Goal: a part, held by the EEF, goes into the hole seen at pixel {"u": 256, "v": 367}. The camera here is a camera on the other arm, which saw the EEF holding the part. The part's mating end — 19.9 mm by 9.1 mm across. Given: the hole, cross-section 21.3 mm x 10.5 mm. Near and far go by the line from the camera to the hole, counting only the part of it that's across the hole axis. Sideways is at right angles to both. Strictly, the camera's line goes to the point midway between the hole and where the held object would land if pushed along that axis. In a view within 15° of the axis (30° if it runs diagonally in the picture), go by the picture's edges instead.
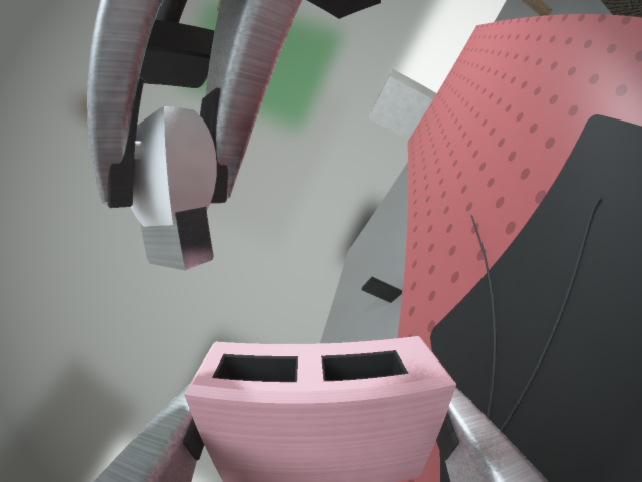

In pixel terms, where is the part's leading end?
(178, 262)

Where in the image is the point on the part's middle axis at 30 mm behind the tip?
(163, 147)

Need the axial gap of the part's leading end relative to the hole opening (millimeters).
29.1 mm

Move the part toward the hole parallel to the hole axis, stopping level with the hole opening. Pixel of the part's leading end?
(195, 356)

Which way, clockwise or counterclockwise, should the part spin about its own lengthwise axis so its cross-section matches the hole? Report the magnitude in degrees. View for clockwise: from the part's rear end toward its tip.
counterclockwise, 30°

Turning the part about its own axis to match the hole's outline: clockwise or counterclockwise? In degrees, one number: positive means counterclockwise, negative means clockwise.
+30

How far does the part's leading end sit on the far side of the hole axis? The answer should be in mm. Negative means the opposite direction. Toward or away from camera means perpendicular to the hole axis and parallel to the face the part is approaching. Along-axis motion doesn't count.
+10.2

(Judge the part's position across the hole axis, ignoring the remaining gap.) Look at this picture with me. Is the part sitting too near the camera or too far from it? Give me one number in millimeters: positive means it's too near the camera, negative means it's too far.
-10.2 mm

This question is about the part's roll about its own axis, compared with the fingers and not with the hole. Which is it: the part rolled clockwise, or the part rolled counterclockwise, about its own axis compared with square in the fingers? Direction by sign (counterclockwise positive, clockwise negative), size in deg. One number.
+19

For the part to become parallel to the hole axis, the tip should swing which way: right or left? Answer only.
left

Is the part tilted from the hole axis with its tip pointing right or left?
right

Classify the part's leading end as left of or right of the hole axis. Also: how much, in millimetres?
left, 16.7 mm

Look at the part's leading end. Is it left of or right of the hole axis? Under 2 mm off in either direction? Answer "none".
left

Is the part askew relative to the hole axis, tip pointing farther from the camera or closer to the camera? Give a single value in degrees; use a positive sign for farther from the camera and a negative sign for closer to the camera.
+1

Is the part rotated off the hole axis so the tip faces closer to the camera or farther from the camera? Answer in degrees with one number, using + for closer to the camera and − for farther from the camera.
-1

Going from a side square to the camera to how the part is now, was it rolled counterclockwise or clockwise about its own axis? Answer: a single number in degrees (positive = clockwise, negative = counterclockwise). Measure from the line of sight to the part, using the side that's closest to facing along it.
-30
